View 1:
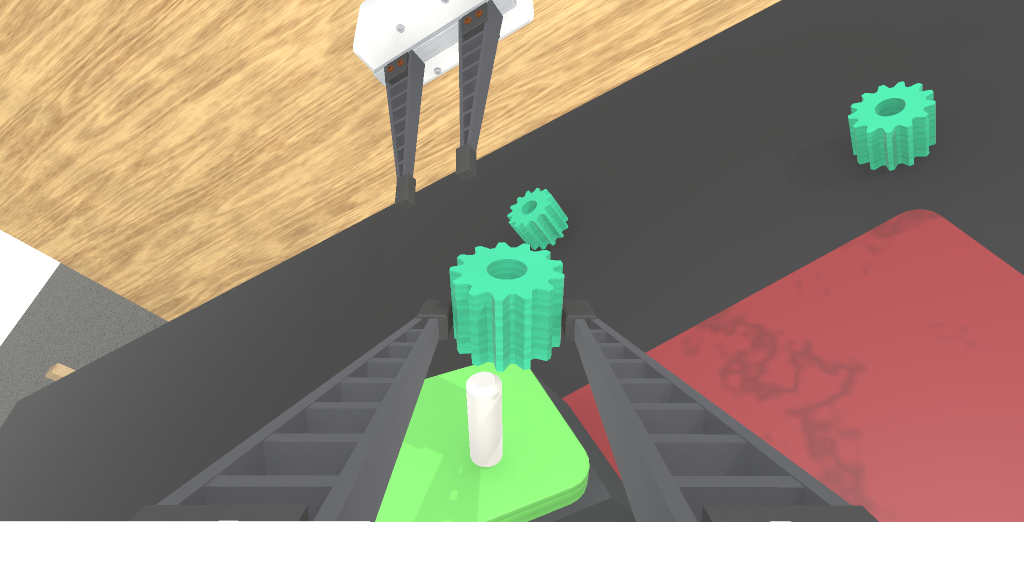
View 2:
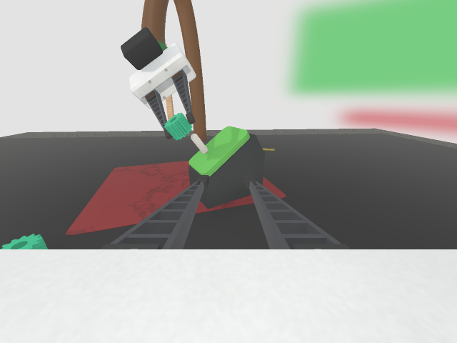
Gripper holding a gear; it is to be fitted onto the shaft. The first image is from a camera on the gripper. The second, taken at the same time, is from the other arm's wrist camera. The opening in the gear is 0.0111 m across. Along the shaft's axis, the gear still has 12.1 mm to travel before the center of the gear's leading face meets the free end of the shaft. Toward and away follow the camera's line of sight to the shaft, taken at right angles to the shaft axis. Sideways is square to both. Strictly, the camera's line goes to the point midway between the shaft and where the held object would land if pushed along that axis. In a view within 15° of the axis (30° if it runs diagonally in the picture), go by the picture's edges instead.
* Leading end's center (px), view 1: [507, 336]
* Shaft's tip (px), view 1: [483, 379]
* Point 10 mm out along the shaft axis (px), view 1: [482, 354]
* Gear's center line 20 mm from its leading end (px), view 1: [507, 278]
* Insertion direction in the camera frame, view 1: [0.00, 0.82, 0.57]
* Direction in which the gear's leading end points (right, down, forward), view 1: [0.00, 0.84, 0.54]
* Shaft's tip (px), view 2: [192, 135]
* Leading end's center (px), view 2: [183, 132]
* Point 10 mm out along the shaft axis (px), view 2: [188, 129]
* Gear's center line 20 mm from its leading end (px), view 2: [174, 121]
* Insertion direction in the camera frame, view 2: [0.48, 0.65, 0.58]
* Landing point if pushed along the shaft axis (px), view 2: [188, 139]
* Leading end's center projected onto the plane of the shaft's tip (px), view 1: [507, 367]

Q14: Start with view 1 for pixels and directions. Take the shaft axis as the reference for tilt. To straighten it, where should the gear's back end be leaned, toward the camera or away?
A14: It should be leaned toward the camera.

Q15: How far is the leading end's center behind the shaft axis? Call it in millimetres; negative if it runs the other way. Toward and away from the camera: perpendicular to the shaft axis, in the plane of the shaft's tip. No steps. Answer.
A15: 5.2

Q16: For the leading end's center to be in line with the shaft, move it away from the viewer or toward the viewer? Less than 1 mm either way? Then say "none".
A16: Toward

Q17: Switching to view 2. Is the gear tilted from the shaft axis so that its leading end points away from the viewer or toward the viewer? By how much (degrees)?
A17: Away, 2°

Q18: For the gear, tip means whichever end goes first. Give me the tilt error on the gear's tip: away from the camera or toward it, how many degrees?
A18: Away from the camera, 2°
